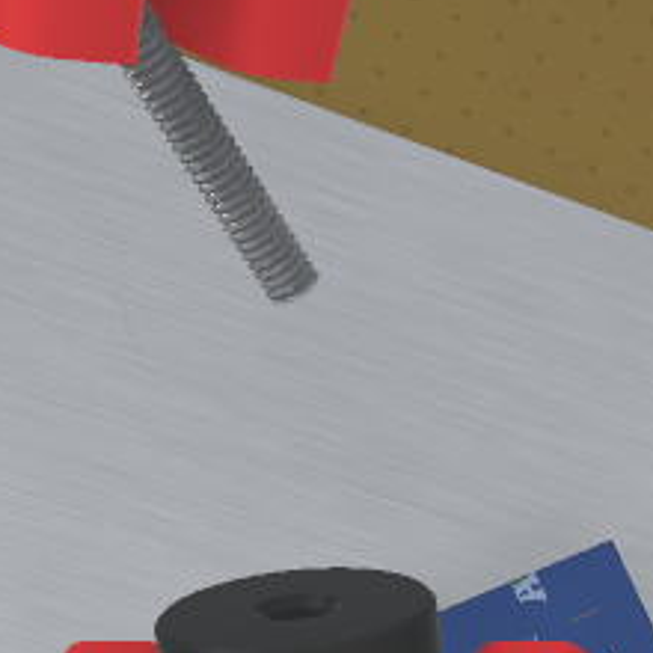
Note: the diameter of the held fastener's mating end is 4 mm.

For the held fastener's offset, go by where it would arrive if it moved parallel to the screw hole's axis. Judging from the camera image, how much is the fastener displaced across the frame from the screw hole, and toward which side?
3.0 mm toward the right

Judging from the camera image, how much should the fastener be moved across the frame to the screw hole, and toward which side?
3.0 mm toward the left

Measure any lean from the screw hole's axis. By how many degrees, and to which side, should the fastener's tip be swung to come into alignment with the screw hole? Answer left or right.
23.8 degrees, left

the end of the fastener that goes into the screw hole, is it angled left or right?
right

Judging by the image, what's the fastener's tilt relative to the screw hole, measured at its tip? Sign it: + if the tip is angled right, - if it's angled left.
23.8°

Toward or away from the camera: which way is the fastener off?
Away from the camera

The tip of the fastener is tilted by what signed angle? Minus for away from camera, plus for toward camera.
-16.9°

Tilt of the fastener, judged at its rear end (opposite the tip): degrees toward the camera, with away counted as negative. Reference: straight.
16.9°
